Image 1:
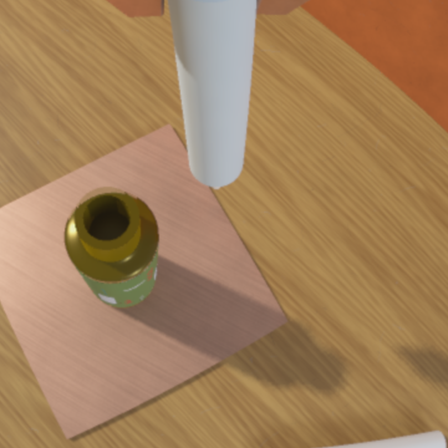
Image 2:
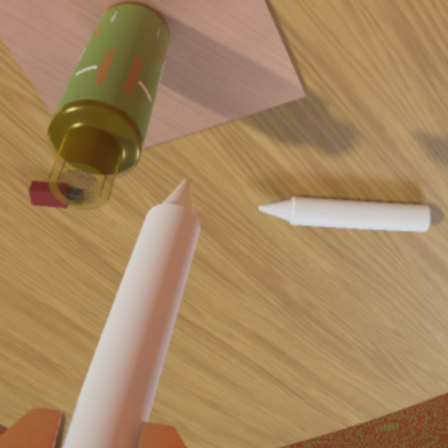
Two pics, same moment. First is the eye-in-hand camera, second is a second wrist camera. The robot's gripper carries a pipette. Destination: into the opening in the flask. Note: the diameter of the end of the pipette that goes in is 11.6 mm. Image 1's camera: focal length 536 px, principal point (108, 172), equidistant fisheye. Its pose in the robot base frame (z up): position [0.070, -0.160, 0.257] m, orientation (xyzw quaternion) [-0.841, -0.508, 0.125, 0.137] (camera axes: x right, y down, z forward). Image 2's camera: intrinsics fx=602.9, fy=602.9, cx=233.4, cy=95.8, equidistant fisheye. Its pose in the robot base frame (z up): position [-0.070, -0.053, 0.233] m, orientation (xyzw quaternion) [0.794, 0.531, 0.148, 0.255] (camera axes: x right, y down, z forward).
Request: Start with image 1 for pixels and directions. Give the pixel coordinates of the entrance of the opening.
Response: (106, 217)

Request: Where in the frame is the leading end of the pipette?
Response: (216, 185)

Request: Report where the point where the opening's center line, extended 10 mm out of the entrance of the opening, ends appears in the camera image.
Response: (104, 208)

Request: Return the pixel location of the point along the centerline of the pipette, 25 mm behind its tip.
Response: (216, 150)

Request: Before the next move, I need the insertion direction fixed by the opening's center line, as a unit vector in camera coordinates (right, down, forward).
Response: [0.07, 0.36, 0.93]

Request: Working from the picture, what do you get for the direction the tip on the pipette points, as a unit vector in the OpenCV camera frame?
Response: [0.18, 0.39, 0.90]

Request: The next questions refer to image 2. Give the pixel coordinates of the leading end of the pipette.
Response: (186, 182)

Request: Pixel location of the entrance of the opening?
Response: (79, 187)

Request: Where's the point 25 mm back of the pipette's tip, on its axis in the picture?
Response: (166, 242)

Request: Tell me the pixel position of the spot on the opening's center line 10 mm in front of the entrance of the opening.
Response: (71, 209)

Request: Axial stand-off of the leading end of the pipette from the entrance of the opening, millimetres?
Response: 3 mm

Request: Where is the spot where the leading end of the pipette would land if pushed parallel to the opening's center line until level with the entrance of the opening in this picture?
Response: (187, 176)

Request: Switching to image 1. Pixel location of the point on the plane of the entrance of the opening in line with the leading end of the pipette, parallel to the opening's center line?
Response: (215, 188)

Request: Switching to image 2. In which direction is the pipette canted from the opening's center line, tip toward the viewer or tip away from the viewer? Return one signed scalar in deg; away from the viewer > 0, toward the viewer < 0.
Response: 1.0

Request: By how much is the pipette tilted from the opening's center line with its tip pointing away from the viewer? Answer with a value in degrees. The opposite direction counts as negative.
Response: 1.0

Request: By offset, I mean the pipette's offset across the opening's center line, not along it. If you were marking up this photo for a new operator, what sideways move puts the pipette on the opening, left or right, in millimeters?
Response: Left, 31 mm

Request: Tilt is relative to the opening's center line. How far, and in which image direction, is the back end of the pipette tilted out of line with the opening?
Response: 6.9° to the left

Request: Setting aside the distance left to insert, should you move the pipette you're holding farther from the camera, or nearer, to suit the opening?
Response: Farther

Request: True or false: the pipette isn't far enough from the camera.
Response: True
